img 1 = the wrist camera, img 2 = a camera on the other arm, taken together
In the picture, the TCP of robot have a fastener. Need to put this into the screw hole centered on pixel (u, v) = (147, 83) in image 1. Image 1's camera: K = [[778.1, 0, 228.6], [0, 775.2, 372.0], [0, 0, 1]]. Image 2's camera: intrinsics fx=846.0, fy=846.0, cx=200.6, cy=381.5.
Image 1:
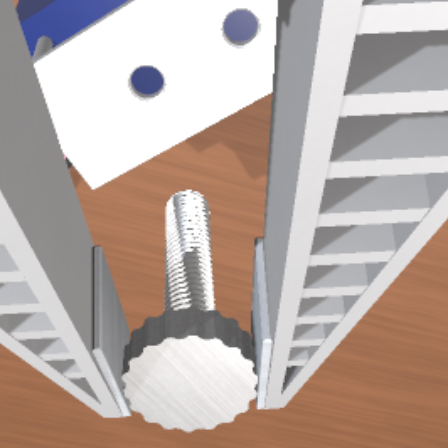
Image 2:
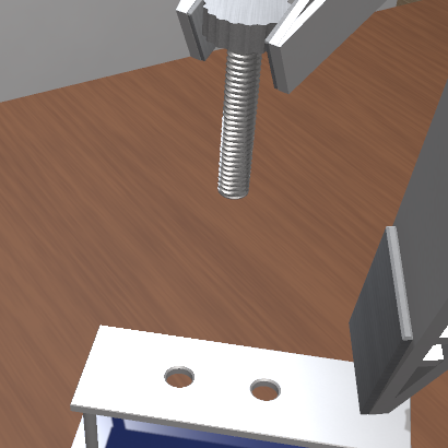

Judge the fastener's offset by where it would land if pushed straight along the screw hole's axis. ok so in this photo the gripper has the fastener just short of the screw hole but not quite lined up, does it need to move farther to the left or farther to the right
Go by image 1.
farther to the left
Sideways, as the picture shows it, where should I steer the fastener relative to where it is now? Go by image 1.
Further left
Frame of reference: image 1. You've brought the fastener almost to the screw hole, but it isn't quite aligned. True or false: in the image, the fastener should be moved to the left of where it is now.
True
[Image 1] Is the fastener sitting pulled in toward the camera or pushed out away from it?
Pulled in toward the camera, 9.2 mm.
